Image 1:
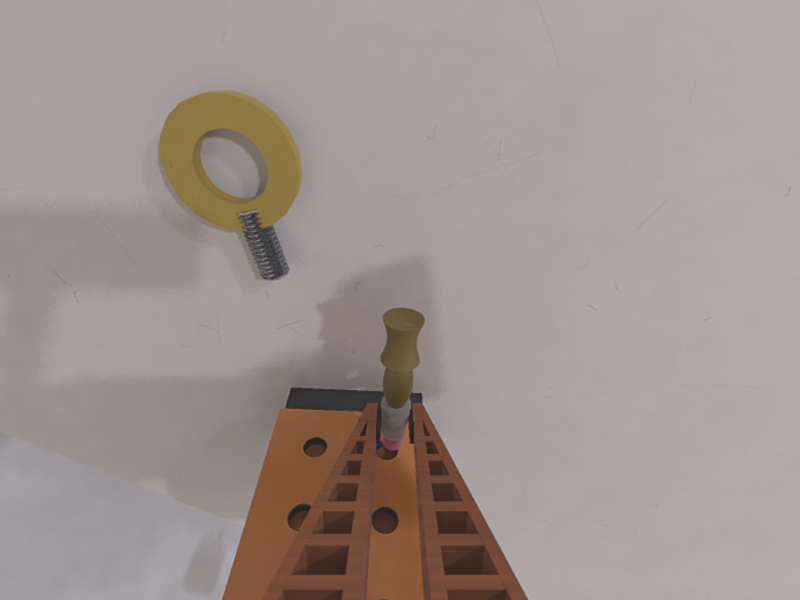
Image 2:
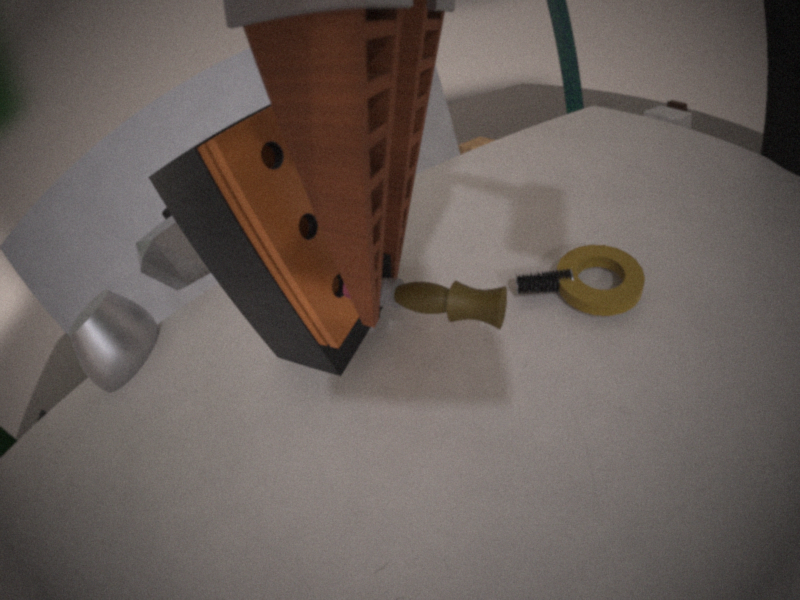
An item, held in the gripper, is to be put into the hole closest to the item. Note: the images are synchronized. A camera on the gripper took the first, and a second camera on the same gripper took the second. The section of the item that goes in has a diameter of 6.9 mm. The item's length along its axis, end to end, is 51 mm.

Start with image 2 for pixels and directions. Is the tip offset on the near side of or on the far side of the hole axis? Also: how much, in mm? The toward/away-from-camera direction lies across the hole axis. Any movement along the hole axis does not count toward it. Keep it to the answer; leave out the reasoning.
Near side, 2 mm
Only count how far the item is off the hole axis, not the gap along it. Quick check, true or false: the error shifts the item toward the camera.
True
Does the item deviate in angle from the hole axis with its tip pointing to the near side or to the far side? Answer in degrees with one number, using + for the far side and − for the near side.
-2
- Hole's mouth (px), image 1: (386, 449)
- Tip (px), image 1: (392, 442)
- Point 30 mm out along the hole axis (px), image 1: (391, 389)
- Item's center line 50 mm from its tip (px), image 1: (403, 320)
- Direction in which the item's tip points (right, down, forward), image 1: [-0.06, 0.84, 0.53]
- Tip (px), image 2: (348, 287)
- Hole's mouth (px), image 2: (340, 285)
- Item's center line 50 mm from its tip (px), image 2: (500, 307)
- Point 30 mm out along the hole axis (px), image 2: (417, 292)
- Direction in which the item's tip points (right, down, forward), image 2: [-0.88, -0.12, 0.46]
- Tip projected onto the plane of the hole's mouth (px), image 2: (335, 286)
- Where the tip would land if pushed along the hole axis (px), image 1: (391, 453)
